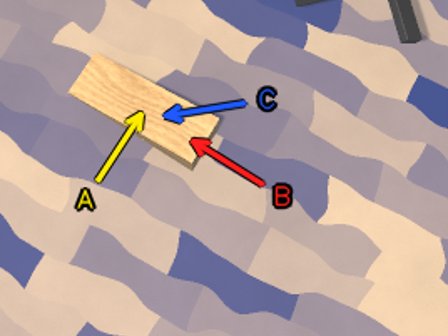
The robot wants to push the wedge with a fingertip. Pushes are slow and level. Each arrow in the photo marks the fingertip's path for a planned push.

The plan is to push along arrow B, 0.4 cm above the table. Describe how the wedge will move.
It slides along with almost no turn.
